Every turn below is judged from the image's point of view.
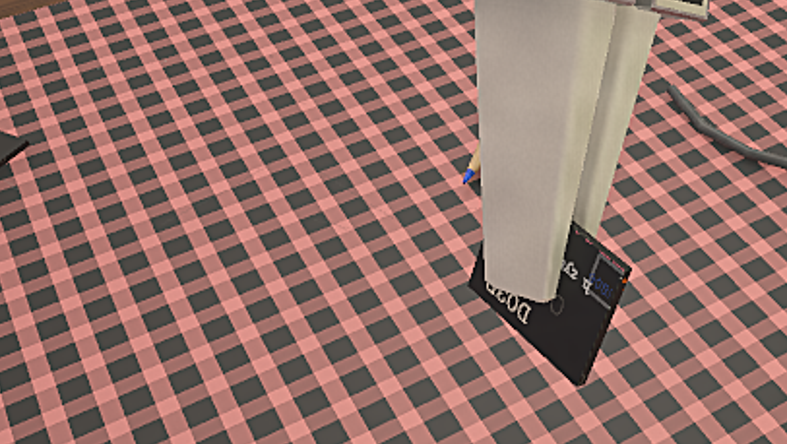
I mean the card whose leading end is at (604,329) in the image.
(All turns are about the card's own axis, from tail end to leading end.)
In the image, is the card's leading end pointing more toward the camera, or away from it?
Toward
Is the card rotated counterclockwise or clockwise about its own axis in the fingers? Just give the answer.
Counterclockwise
